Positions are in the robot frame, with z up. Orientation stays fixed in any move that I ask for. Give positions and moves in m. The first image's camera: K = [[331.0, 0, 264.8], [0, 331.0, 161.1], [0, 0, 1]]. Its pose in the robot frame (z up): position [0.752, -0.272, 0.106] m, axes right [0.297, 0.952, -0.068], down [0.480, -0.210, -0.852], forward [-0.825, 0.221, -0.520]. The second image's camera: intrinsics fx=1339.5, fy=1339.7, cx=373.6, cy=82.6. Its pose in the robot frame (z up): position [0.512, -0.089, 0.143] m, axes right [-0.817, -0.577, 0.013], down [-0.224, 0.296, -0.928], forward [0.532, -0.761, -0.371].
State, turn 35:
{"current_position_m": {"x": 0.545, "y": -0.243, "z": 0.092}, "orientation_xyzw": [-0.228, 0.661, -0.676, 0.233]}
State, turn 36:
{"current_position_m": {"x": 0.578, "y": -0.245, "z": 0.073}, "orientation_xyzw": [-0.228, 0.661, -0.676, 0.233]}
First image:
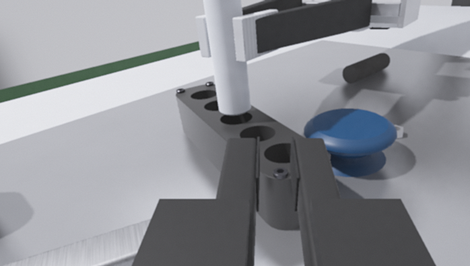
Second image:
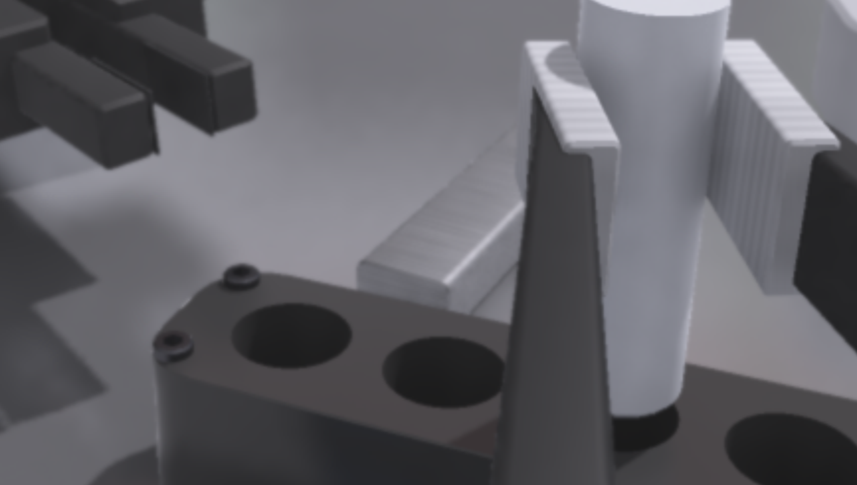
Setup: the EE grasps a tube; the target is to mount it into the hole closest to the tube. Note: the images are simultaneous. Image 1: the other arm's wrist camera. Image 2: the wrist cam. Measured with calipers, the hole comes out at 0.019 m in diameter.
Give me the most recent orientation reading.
[-0.228, 0.661, -0.676, 0.233]

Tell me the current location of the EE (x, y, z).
{"x": 0.578, "y": -0.245, "z": 0.073}

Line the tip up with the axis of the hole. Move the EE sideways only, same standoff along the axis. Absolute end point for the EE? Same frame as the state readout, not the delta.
{"x": 0.578, "y": -0.245, "z": 0.073}
